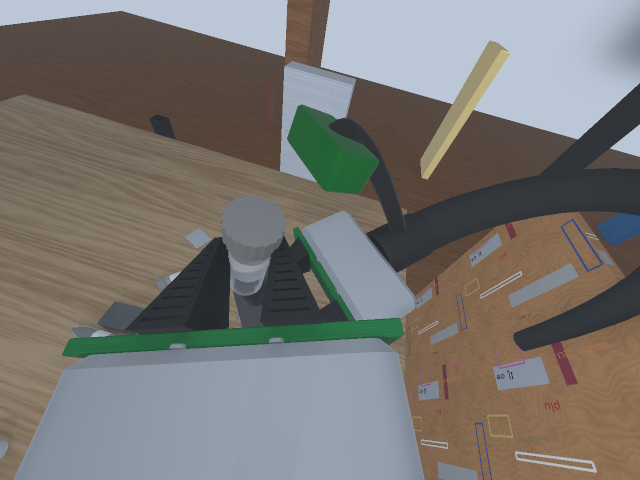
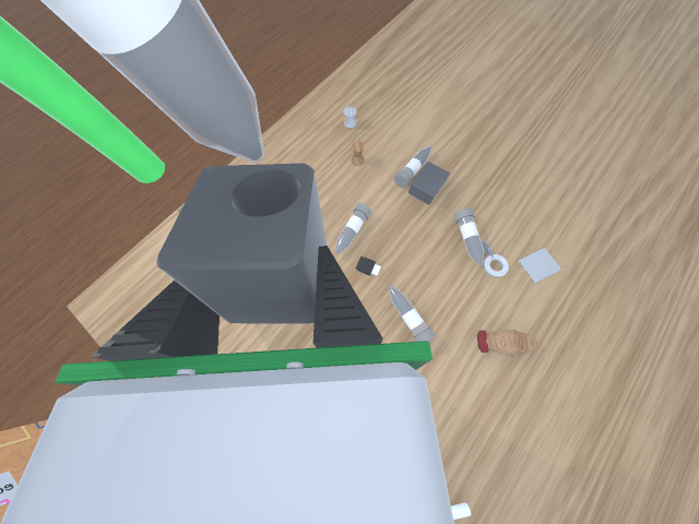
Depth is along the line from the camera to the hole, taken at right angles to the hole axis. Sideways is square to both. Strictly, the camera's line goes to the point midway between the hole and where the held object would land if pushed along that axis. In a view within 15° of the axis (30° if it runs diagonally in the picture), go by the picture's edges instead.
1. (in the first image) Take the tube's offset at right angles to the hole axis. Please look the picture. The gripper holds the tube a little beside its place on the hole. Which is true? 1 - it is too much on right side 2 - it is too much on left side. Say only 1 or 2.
2

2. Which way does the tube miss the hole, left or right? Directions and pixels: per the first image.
left

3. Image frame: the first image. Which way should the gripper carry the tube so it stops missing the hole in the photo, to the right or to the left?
It should carry it to the right.

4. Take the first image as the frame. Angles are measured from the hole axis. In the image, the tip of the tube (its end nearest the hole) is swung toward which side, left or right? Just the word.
left

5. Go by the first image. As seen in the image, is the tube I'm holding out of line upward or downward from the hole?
downward
